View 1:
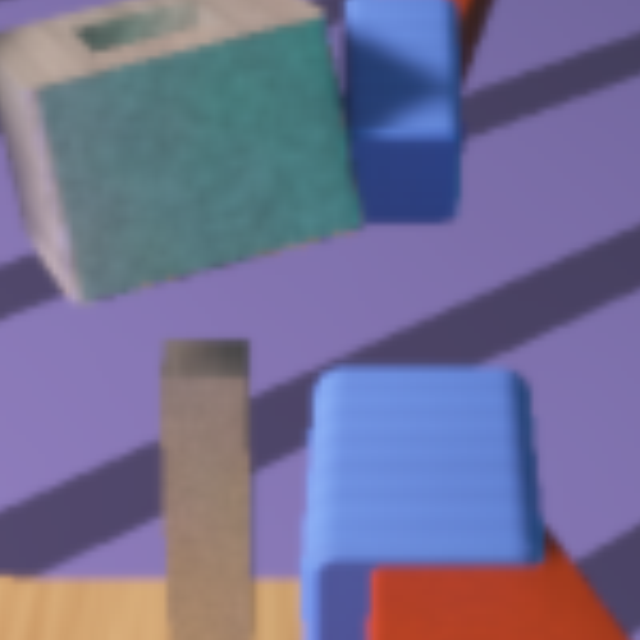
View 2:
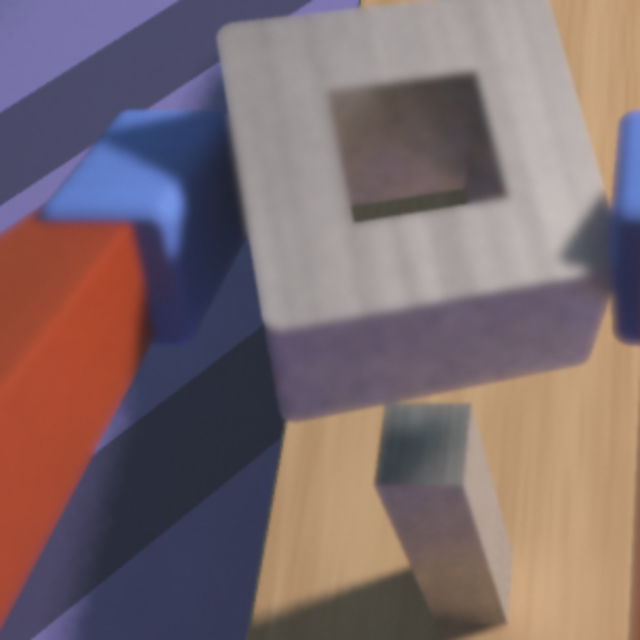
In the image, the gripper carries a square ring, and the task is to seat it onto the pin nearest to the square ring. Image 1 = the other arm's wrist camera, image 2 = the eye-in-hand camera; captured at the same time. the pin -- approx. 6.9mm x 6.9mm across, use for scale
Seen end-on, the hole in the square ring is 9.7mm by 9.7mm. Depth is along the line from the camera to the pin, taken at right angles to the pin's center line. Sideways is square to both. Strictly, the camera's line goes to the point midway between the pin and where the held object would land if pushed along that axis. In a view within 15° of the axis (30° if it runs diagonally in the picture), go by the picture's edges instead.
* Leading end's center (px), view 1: (188, 230)
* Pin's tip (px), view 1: (205, 358)
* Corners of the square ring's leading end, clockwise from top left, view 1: (23, 232), (289, 162), (369, 229), (74, 309)
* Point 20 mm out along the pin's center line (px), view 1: (200, 122)
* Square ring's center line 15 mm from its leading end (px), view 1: (147, 36)
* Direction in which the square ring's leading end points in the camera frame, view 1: [0.17, 0.90, 0.41]
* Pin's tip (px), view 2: (423, 443)
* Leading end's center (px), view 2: (412, 255)
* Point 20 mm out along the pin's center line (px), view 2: (377, 315)
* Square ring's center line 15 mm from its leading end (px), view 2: (417, 151)
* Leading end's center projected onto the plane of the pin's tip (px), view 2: (440, 351)
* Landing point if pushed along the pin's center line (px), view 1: (192, 405)
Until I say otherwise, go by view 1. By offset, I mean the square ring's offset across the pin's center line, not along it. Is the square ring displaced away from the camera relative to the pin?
No
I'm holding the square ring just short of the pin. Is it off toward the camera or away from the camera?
It's off toward the camera.
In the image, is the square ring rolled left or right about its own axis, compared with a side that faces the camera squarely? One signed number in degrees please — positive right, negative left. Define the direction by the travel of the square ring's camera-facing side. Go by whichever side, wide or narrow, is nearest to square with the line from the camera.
9.7
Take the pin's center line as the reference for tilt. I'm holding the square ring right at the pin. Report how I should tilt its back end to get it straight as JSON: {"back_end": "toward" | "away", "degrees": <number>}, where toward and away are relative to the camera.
{"back_end": "toward", "degrees": 6.1}
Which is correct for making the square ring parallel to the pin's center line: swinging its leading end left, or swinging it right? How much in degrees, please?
Left, 10.2 degrees
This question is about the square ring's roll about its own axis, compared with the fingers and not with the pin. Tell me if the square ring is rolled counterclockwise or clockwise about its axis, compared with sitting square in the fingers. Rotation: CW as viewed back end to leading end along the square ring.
Counterclockwise
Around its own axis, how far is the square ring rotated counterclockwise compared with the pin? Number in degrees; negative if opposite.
16.8
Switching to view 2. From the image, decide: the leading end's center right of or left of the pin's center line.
Right
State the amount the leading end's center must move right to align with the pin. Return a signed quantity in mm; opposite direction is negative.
-3.5
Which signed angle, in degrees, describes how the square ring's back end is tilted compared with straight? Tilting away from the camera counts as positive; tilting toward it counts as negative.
-9.0°
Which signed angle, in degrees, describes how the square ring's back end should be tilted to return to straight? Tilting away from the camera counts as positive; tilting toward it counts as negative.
+9.0°
